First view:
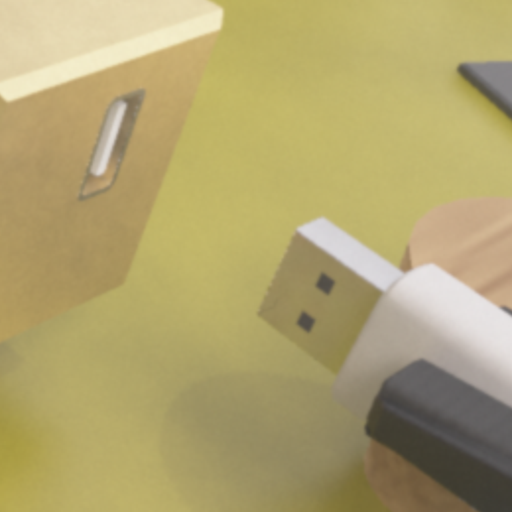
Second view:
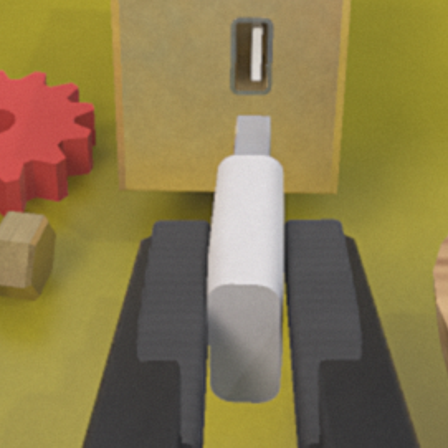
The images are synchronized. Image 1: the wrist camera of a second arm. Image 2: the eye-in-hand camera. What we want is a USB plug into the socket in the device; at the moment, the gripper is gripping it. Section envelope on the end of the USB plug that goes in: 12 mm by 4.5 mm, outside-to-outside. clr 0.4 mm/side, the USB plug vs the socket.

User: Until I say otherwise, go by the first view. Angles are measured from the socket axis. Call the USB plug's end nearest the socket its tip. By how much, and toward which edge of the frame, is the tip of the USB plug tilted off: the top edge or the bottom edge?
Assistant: 1.6° toward the top edge
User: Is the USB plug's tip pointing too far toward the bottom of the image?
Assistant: No
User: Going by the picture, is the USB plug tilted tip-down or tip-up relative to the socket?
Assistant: tip-up
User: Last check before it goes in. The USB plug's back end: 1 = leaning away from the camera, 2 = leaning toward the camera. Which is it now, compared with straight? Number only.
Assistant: 2
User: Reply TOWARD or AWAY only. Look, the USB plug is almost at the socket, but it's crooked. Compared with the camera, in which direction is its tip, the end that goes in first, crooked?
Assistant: AWAY
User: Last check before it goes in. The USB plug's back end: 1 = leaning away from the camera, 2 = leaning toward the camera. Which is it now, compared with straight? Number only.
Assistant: 2
